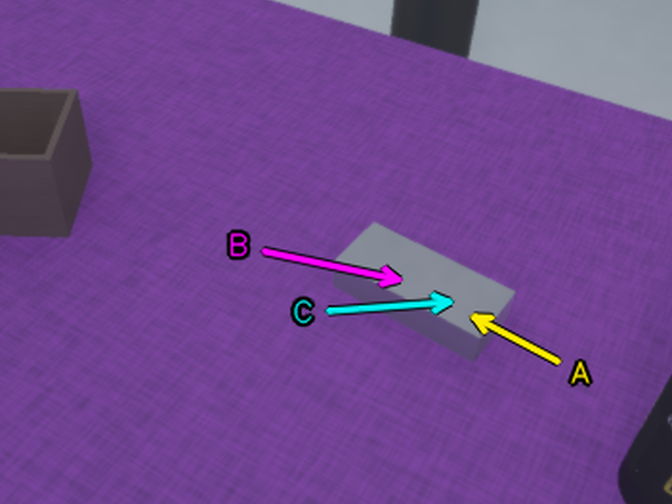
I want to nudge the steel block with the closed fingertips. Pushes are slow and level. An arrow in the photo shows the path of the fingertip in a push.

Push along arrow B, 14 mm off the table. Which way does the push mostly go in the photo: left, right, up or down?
right

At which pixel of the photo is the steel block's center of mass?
[420, 288]

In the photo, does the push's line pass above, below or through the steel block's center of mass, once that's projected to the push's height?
Through it

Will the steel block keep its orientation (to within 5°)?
Yes.
